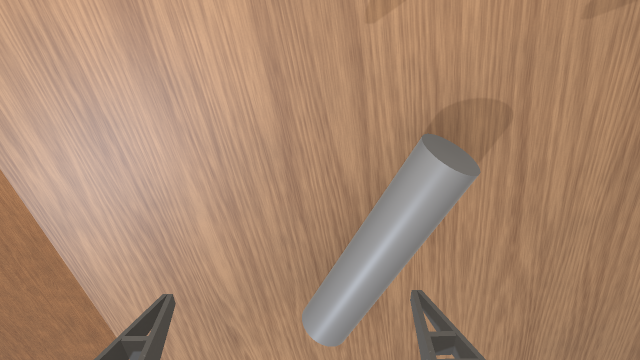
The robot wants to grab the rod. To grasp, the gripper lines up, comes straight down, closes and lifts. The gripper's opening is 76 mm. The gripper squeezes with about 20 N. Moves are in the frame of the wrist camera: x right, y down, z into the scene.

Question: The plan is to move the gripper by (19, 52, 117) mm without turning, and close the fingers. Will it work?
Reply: No.

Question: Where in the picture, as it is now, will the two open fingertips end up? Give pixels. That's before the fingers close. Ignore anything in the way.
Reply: (272, 332) and (401, 330)

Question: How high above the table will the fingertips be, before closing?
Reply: 29 mm
